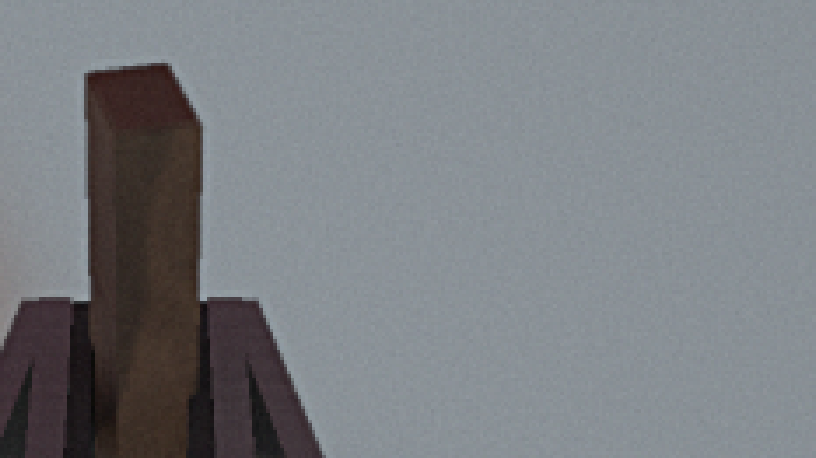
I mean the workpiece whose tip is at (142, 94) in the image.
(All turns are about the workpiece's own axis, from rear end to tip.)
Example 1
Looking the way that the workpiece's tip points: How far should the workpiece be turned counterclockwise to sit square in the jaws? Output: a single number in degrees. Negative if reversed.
14
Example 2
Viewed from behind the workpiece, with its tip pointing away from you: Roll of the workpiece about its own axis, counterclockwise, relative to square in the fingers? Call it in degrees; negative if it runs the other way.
-14
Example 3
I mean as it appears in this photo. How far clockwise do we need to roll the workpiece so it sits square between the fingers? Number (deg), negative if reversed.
14
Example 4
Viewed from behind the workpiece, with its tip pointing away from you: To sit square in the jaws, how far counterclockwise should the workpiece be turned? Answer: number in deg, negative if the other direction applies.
14
